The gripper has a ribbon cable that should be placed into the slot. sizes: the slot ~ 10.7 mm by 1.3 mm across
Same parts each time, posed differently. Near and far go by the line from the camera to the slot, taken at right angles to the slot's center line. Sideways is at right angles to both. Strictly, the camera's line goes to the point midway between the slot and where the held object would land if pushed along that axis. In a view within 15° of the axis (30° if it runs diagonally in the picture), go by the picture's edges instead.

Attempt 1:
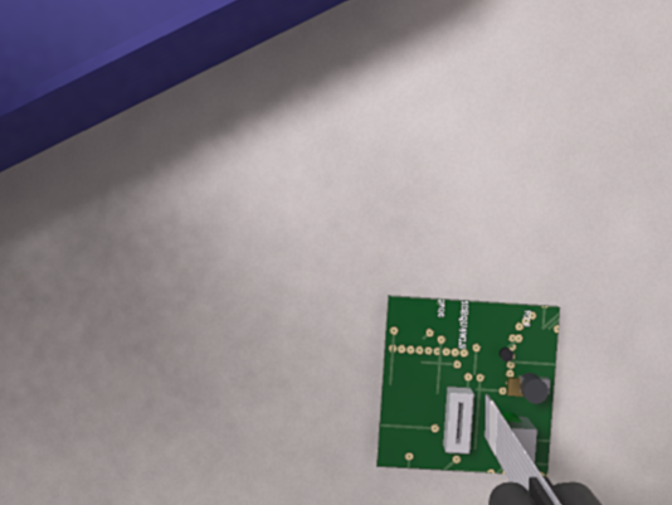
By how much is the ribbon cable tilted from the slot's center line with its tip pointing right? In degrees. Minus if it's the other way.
0
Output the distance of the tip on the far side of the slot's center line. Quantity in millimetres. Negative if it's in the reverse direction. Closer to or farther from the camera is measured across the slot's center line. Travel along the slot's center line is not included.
-3
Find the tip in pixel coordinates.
[486, 415]
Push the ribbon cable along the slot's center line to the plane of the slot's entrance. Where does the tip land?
[477, 400]

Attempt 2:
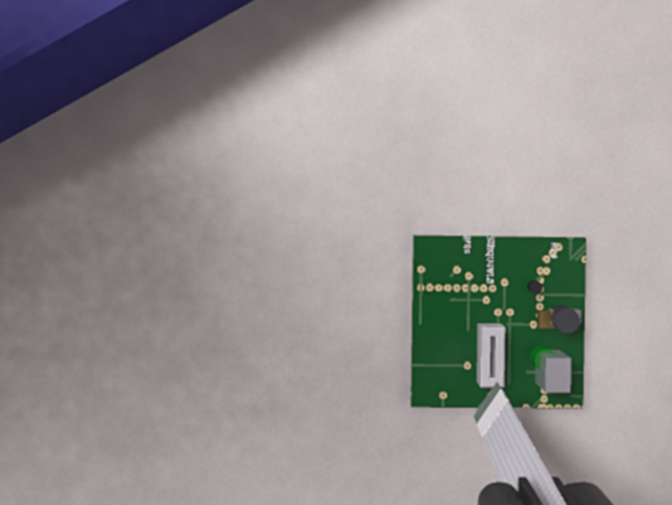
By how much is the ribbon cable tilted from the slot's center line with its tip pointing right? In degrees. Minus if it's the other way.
0
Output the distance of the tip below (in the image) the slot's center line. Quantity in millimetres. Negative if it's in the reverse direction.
7
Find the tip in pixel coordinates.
[485, 399]
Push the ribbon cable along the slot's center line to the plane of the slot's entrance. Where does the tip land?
[476, 385]

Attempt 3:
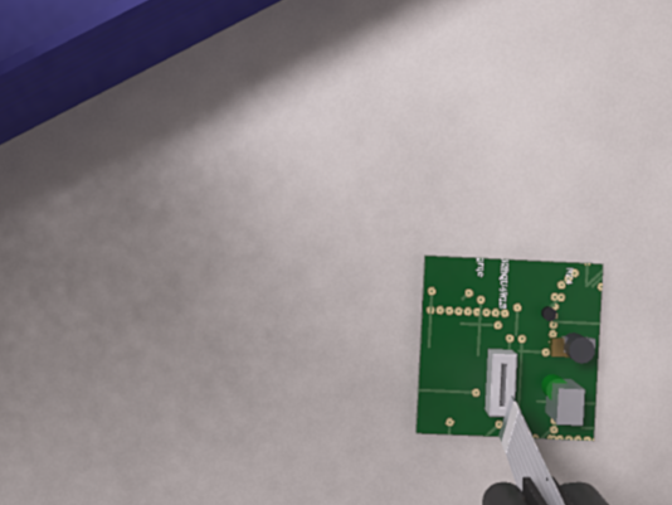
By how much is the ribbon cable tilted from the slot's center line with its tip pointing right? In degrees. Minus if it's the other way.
6
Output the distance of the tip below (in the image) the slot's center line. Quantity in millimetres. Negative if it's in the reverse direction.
5
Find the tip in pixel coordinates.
[506, 415]
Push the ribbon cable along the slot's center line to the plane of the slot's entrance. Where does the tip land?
[500, 408]

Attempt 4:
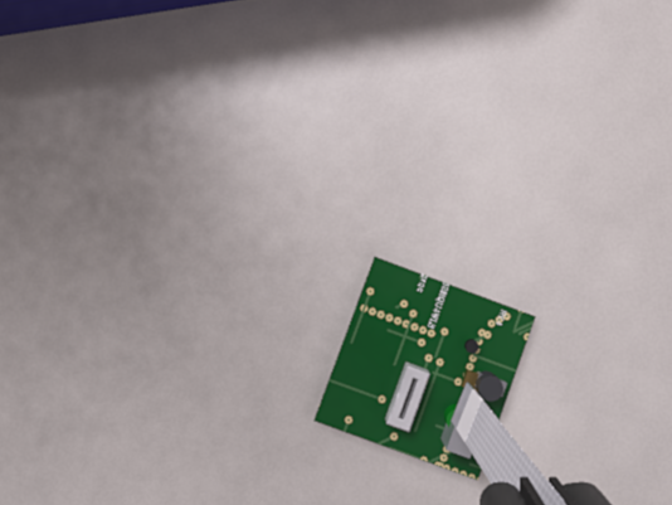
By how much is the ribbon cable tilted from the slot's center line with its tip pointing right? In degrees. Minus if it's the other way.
-2
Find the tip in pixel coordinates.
[460, 401]
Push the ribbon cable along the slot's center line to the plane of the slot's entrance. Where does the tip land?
[452, 390]

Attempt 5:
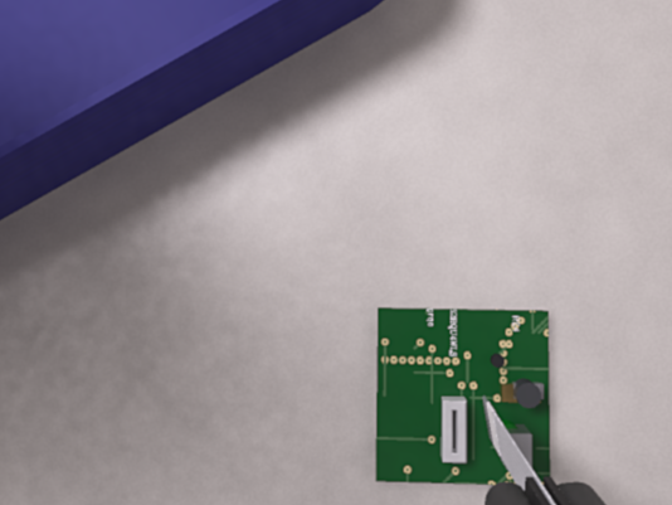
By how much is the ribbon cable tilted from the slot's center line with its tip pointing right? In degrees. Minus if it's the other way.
-1
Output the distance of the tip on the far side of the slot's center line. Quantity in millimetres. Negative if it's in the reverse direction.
-3
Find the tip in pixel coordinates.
[487, 416]
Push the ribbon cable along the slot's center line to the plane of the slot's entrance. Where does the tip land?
[480, 404]

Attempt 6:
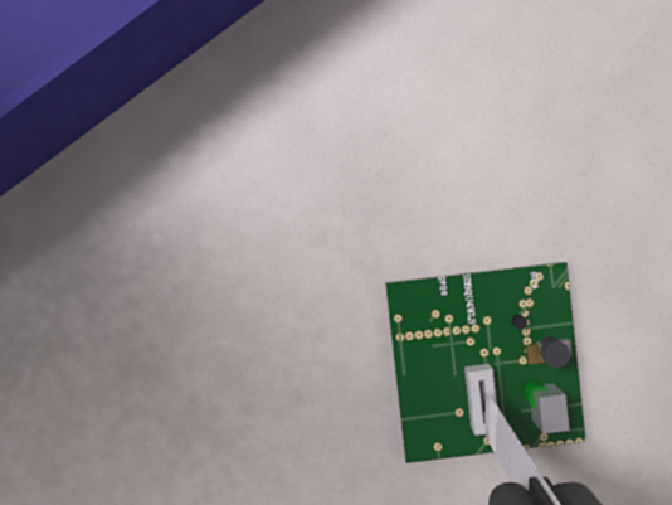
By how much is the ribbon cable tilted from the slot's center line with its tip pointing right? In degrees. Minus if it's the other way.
0
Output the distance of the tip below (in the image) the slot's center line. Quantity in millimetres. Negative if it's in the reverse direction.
2
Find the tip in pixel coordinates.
[486, 413]
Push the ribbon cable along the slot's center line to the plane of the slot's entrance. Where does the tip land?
[484, 409]

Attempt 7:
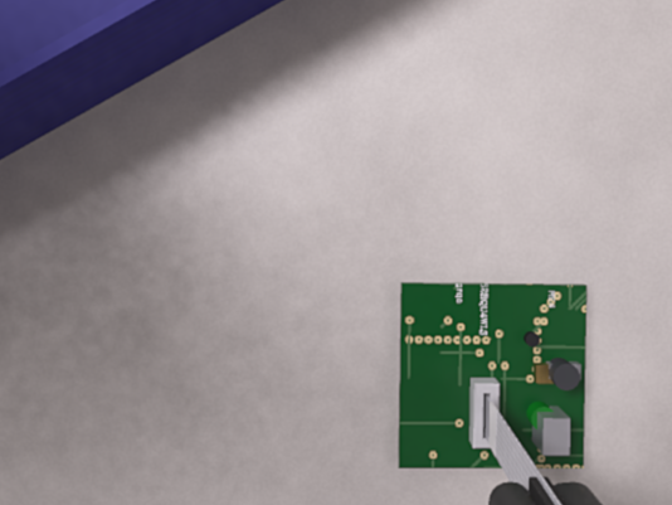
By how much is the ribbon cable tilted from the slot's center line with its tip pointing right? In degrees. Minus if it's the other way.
0
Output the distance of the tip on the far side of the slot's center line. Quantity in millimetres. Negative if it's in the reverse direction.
0
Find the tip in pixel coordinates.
[486, 416]
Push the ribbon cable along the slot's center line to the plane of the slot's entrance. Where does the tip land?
[486, 416]

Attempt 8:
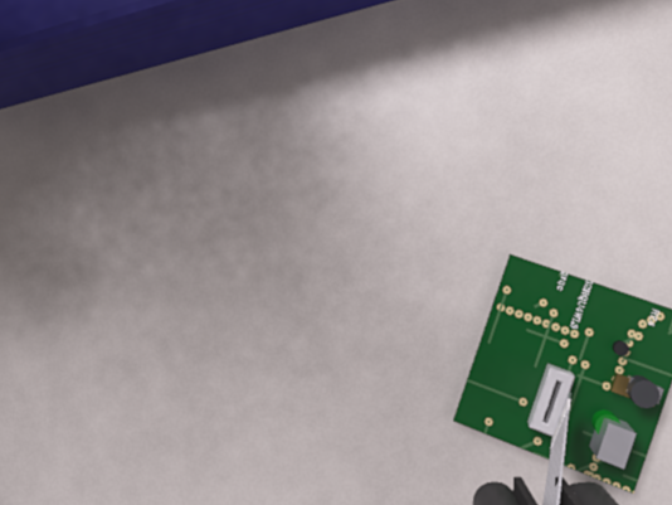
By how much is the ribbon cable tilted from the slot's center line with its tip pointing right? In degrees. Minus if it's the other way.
13
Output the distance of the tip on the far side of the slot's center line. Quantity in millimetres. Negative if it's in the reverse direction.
1
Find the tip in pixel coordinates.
[562, 411]
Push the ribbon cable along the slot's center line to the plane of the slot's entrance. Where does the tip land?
[559, 405]
